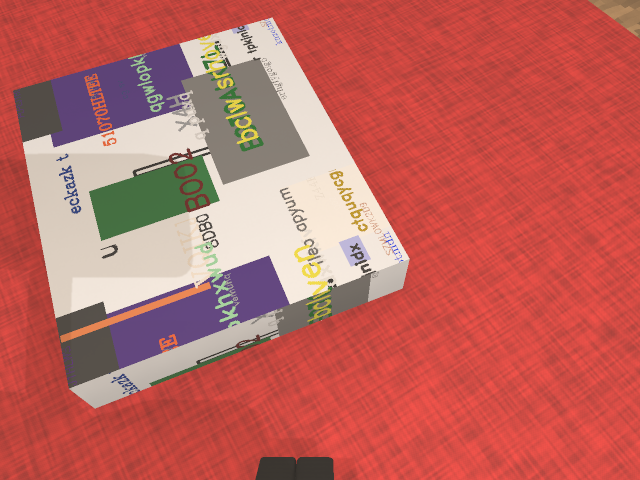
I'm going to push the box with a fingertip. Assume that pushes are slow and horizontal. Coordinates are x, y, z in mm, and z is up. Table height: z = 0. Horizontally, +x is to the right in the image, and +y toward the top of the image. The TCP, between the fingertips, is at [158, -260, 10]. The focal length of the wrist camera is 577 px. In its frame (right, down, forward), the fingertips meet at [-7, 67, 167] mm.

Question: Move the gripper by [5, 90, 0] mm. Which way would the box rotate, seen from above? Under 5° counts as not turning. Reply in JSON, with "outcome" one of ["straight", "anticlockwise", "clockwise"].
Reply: {"outcome": "anticlockwise"}
